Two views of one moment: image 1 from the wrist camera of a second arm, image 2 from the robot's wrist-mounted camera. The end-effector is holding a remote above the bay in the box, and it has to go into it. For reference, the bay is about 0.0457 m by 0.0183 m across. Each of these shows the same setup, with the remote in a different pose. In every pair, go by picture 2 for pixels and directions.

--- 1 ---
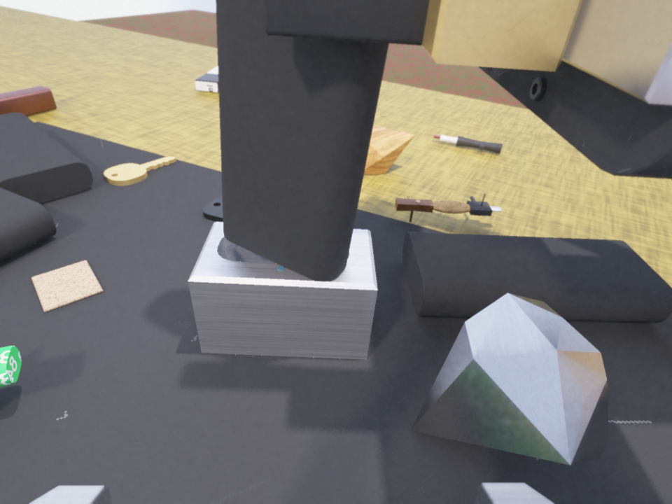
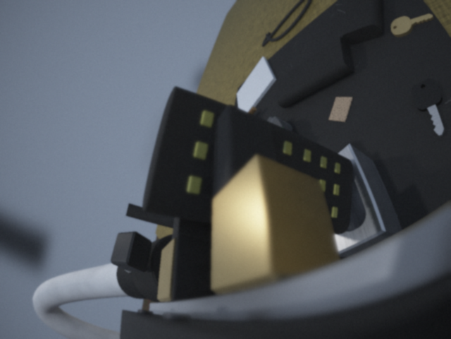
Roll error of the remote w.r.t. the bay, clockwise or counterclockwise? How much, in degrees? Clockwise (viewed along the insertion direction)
Clockwise, 28 deg

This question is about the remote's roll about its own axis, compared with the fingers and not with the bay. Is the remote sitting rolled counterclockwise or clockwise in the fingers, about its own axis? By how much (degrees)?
Clockwise, 28 deg
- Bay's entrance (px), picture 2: x=344, y=193
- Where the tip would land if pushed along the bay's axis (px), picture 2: x=341, y=196

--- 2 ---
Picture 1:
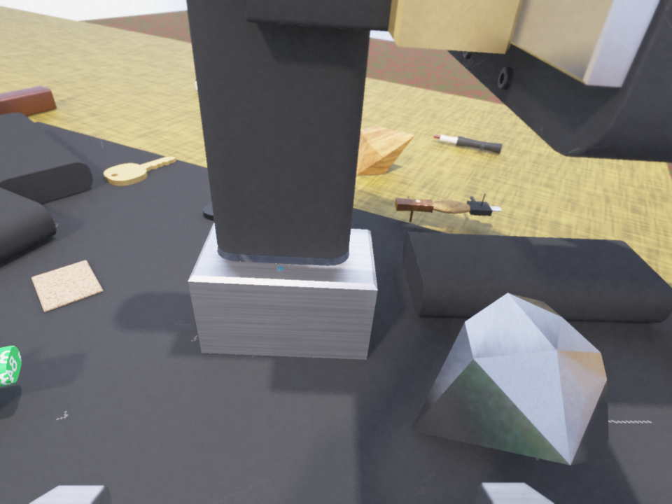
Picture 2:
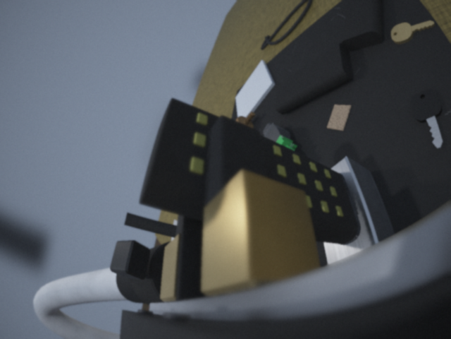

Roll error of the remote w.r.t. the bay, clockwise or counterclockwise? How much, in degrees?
0 deg

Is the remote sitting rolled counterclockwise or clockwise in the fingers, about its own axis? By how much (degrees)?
0 deg
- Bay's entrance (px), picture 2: x=340, y=207
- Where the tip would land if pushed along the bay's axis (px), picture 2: x=340, y=207

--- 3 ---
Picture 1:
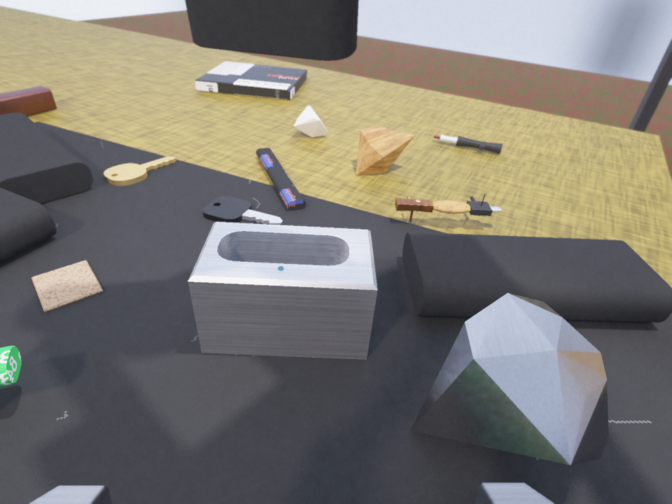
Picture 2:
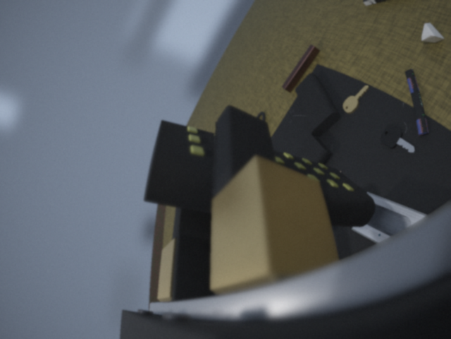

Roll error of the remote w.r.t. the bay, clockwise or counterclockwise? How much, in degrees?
Clockwise, 15 deg

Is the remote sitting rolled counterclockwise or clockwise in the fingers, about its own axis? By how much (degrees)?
Counterclockwise, 27 deg
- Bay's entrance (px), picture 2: x=385, y=220
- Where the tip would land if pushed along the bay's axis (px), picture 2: x=386, y=212
